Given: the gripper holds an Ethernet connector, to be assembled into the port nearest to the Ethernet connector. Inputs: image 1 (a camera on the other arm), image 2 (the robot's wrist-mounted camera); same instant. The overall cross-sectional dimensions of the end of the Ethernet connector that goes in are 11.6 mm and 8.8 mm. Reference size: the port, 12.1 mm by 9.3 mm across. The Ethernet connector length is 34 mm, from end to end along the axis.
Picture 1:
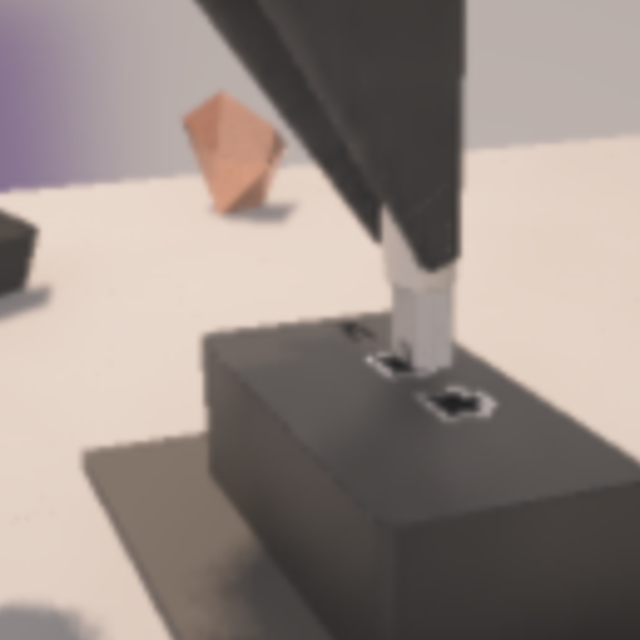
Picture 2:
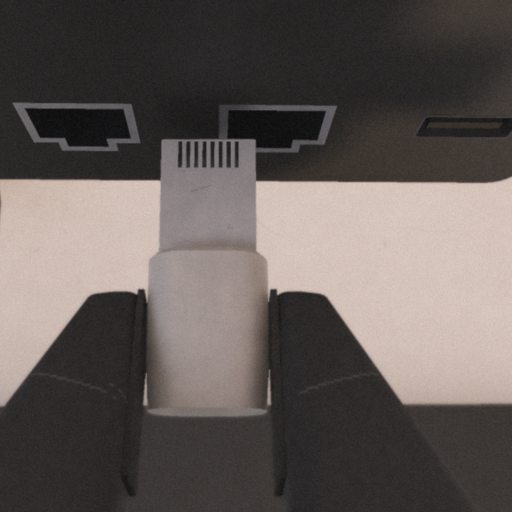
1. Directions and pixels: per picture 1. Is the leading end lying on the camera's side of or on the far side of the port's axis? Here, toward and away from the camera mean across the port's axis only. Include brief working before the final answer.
Picture 1: leading end at (421, 360), port at (401, 364)
Picture 2: leading end at (209, 151), port at (274, 125)
Let g be the gap along the axis, d the offset away from picture 1's camera, and s the offset to the right in picture 1
s ≈ 3.9 mm
In picture 1 it looks 0.8 mm out along the axis: 0.95 g + 0.3 d = 0.8
In picture 2 it looks -8.5 mm across the axis (right is positive): 0.89 d - 0.46 s = -8.5
Solving: g = 3.2 mm, d = -7.5 mm
Final answer: camera's side
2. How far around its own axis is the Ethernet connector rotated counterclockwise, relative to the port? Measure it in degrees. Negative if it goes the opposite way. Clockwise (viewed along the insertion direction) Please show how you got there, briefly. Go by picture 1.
Across its leading end, its midline runs from (399, 363) to (442, 357)
Matched to the port, that would run from (399, 363) to (443, 357)
So it's rolled about 1° counterclockwise
Final answer: 1
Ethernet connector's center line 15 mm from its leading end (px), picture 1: (420, 281)
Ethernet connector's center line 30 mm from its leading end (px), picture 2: (207, 382)
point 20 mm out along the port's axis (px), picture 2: (277, 273)
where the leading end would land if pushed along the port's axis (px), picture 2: (209, 128)
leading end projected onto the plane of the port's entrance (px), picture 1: (421, 376)
